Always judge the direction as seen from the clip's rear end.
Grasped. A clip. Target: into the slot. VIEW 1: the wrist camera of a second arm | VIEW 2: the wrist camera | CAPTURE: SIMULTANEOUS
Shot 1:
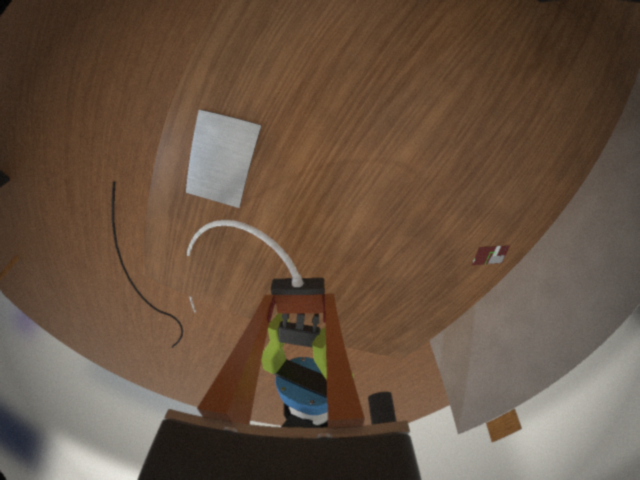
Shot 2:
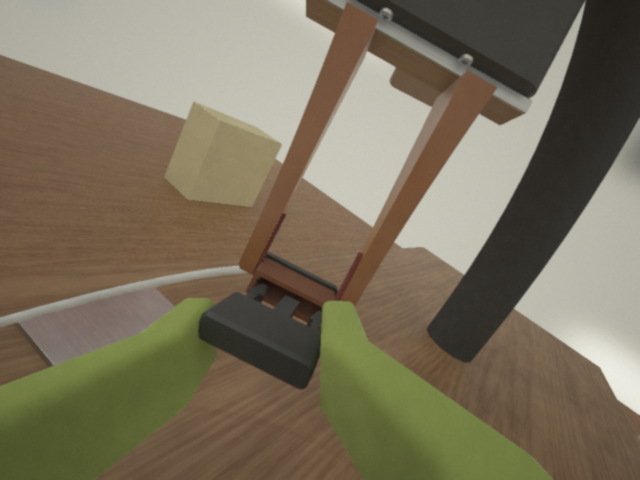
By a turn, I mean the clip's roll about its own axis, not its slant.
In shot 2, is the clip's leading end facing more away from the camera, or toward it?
away

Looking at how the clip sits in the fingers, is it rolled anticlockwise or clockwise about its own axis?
clockwise

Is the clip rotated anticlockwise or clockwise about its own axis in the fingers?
clockwise
